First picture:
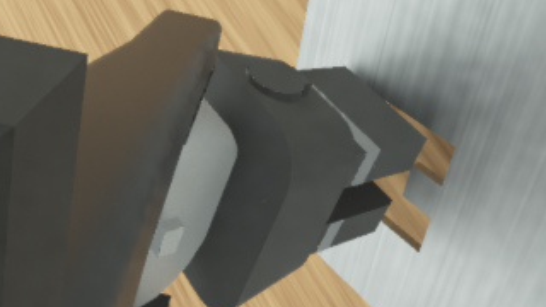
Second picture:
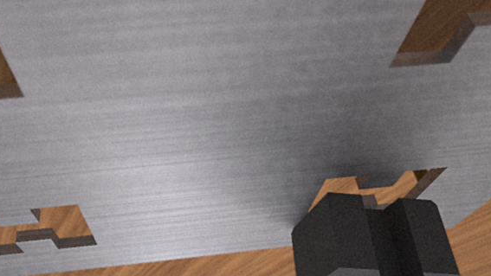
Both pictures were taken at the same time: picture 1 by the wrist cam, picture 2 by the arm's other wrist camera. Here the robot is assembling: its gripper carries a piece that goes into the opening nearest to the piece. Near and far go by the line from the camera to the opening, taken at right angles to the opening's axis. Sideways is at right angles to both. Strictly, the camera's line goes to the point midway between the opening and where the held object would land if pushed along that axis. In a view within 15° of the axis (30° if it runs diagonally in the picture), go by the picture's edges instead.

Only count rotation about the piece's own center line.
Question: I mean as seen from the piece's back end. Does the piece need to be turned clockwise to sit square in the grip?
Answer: no
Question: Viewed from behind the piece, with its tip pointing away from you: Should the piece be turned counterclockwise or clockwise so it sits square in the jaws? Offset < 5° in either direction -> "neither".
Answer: counterclockwise
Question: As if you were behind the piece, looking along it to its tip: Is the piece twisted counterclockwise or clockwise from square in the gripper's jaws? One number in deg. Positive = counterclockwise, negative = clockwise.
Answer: -11
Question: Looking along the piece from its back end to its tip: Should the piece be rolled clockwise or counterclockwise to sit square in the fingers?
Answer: counterclockwise
